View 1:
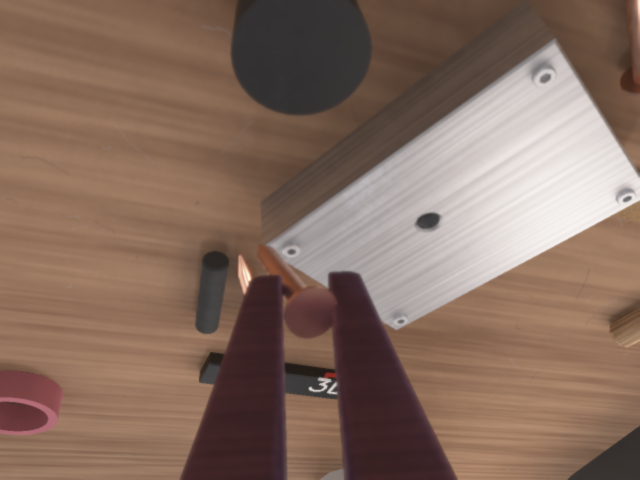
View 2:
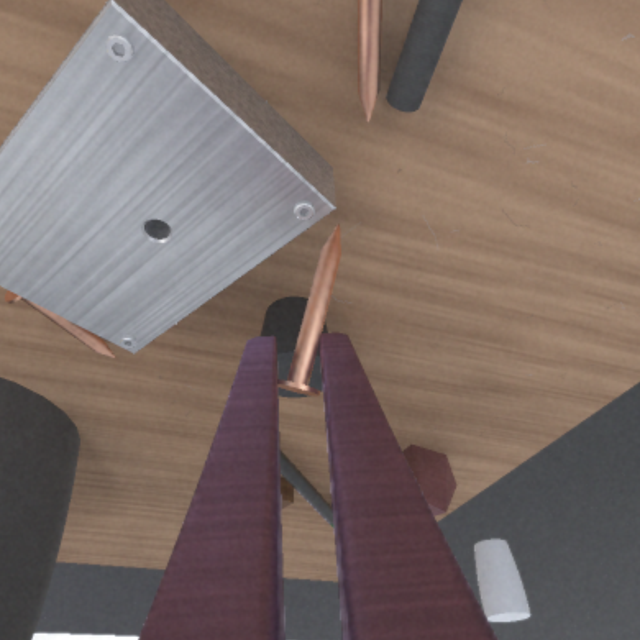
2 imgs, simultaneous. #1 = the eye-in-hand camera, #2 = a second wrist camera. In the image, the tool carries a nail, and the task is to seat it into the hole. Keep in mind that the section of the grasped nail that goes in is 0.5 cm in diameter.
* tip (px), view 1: [259, 245]
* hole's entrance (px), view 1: [428, 222]
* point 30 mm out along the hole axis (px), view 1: [457, 316]
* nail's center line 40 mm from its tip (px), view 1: [310, 310]
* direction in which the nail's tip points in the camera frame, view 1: [-0.35, -0.33, 0.88]
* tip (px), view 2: [338, 224]
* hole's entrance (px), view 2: [157, 231]
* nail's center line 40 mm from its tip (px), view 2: [297, 384]
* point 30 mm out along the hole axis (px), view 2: [132, 323]
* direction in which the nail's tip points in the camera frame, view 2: [0.24, -0.94, 0.24]
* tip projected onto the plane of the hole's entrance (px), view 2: [338, 220]
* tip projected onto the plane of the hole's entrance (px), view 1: [259, 240]
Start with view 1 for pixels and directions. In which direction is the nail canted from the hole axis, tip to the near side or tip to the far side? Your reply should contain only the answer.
far side
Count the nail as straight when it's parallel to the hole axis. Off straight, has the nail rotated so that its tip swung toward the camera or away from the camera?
Away from the camera
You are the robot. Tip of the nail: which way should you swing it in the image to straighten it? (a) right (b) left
a
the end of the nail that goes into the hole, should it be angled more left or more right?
right
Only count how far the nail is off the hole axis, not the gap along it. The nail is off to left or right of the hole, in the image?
Left
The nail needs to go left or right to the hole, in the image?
Right
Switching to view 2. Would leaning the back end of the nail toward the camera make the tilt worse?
No
